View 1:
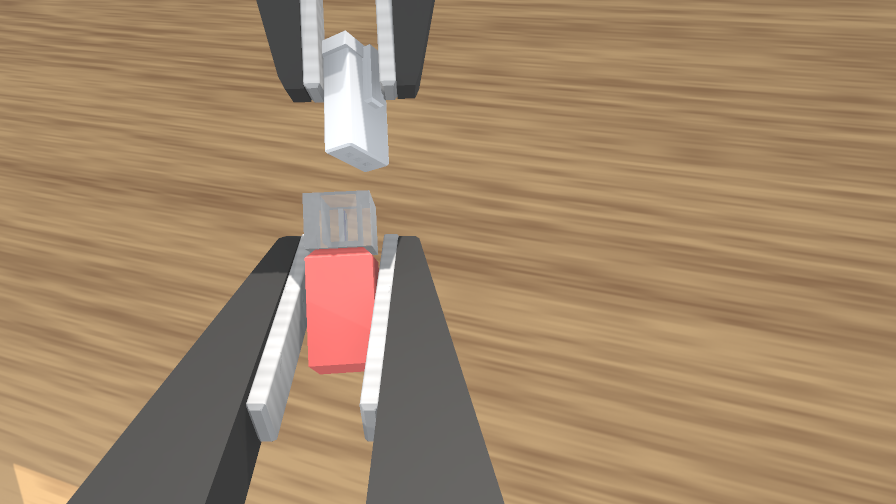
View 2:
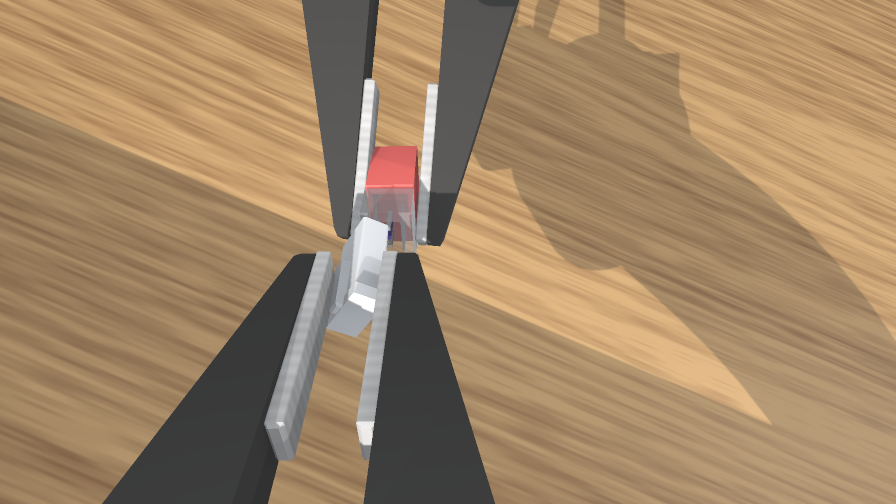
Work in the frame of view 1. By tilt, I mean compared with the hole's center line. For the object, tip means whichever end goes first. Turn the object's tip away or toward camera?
away
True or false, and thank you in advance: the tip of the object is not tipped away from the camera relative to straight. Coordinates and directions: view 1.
True
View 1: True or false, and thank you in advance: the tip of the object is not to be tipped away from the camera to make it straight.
False
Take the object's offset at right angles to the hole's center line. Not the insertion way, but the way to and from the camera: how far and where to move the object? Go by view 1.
5.6 mm farther from the camera
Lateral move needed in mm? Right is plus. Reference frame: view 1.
-2.5 mm
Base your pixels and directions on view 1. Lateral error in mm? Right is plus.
2.5 mm
